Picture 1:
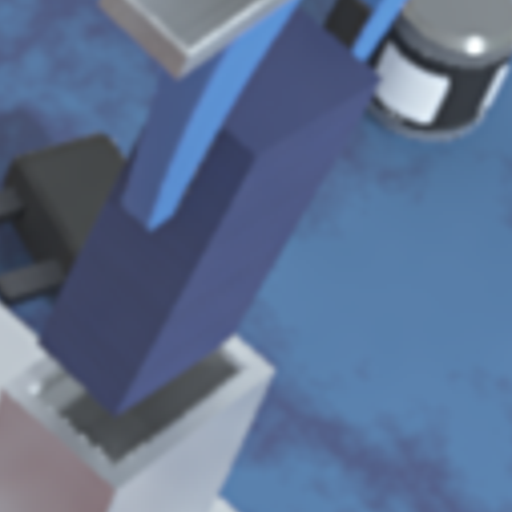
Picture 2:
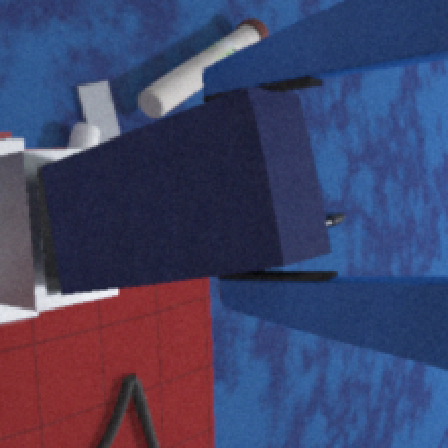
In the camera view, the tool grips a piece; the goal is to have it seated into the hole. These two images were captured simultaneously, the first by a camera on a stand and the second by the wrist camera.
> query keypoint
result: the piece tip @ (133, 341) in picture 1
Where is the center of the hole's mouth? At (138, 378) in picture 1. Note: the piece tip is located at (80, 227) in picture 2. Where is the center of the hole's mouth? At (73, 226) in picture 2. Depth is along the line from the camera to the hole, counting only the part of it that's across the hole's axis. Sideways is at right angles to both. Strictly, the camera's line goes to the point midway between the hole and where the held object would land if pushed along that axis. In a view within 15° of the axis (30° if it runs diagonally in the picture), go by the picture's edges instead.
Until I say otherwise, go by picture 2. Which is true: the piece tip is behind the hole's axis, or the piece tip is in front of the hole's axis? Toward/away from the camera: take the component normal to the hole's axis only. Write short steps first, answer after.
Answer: Picture 2: leading end at (80, 227), hole at (73, 226)
Picture 1: leading end at (133, 341), hole at (138, 378)
Let g be the gap along the axis, d the offset away from picture 2's camera, and s the offset downward in picture 2
s ≈ 0.4 mm
In picture 2 it looks 1.8 mm out along the axis: 0.63 g + 0.78 d = 1.8
In picture 1 it looks 6.0 mm out along the axis: 0.64 g - 0.39 d - 0.66 s = 6.0
Solving: g = 7.5 mm, d = -3.8 mm
Final answer: in front

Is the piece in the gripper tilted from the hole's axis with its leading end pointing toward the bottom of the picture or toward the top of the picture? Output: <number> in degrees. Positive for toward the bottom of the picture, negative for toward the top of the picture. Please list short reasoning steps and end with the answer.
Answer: Leading end at (80, 227)
50 mm back along its center line: (232, 189)
If it were straight, that would be at (231, 223)
The difference has a component of 34.2 px toward the top of the picture
At about 4.79 px/mm, that's 34.2 / 4.79 = 7.1 mm
Its tail end leans asin(7.1 / 50) = 8° that way, so its leading end points toward the bottom of the picture
Final answer: 8

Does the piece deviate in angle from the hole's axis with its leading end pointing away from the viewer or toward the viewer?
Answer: toward

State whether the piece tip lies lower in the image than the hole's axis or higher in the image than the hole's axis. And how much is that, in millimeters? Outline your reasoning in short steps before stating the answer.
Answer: Leading end at (80, 227), hole at (73, 226)
Gap along the axis ≈ 7.5 mm
Pushed straight in, it lands at (63, 227)
Its miss has a component of 1.3 px toward the bottom of the picture
Scale that way ≈ 3.6 px/mm
Offset = 1.3 / 3.6 = 0.4 mm
Final answer: 0.4 mm lower

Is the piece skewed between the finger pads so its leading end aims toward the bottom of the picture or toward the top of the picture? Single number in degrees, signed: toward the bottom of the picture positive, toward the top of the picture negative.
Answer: 8
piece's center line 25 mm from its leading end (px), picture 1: (184, 247)
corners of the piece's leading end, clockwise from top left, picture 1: (34, 343), (152, 268), (231, 339), (114, 417)
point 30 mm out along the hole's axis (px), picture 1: (179, 274)
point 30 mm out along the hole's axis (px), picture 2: (150, 224)
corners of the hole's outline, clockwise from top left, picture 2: (38, 166), (96, 163), (106, 281), (48, 292)
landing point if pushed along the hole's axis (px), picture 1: (124, 366)

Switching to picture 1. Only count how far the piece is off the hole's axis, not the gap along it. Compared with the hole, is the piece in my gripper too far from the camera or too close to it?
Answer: It's too far from the camera.

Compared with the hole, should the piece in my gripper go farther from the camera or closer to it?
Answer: It should go closer to the camera.
